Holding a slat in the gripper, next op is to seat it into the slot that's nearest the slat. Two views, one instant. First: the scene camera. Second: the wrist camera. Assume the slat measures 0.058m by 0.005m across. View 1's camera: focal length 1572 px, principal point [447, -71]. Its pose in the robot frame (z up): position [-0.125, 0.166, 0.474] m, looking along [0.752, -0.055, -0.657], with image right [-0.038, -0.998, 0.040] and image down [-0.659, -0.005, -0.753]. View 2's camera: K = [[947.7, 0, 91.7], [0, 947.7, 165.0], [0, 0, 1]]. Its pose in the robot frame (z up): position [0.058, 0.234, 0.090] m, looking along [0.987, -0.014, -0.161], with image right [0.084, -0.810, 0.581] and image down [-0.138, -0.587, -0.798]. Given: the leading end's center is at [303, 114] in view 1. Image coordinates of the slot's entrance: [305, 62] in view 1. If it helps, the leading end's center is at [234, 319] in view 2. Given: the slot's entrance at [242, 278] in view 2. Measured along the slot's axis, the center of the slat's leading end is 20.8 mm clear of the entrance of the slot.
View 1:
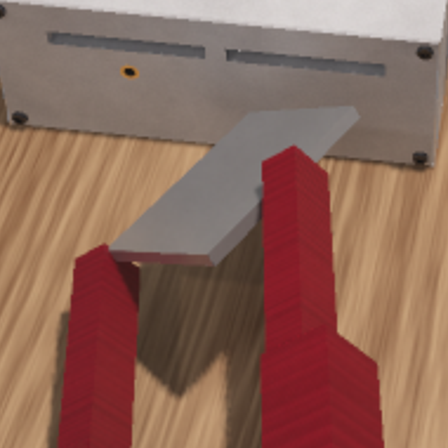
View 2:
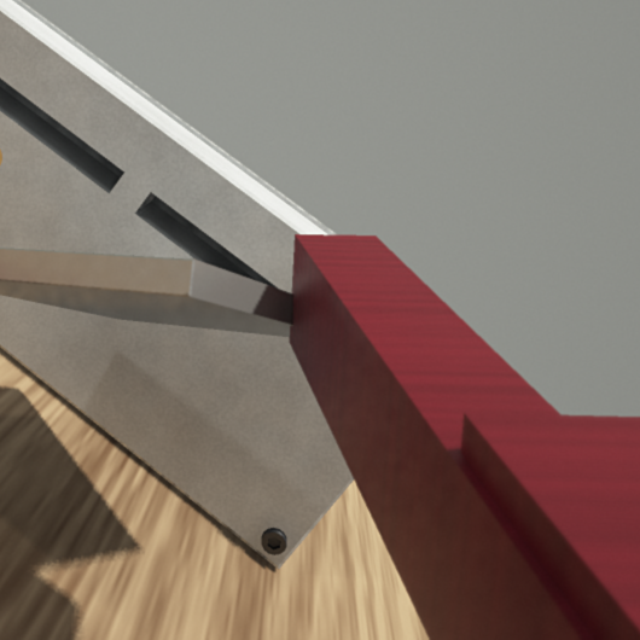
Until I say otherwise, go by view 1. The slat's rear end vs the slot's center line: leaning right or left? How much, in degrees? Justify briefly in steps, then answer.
Leading end at [303, 114]
50 mm back along its center line: [214, 202]
If it were straight, that would be at [279, 223]
The difference has a component of 68.4 px left
At about 2.96 px/mm, that's 68.4 / 2.96 = 23.1 mm
Its rear end leans asin(23.1 / 50) = 28° that way, so its leading end points right
Answer: Left, 28°
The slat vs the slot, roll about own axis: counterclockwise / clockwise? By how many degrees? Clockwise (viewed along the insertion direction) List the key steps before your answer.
Across its leading end, its midline runs from [300, 108] to [306, 119]
Matched to the slot, that would run from [303, 109] to [303, 118]
So it's rolled about 35° counterclockwise
Answer: Counterclockwise, 35°
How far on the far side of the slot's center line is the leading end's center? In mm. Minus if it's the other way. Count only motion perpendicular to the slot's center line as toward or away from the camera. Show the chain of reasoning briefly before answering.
Leading end at [303, 114], slot at [305, 62]
Gap along the axis ≈ 20.8 mm
Pushed straight in, it lands at [312, 72]
Its miss has a component of 8.2 px to the far side
Scale that way ≈ 1.85 px/mm
Offset = 8.2 / 1.85 = 4.4 mm
Answer: +4.4
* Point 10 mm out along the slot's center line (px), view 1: [301, 82]
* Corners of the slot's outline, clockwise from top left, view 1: [225, 48], [385, 64], [385, 76], [226, 61]
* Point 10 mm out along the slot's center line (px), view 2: [240, 285]
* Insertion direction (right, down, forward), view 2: [0.19, -0.06, 0.98]
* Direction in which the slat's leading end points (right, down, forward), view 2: [0.53, 0.24, 0.81]
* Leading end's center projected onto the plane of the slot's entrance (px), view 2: [238, 300]
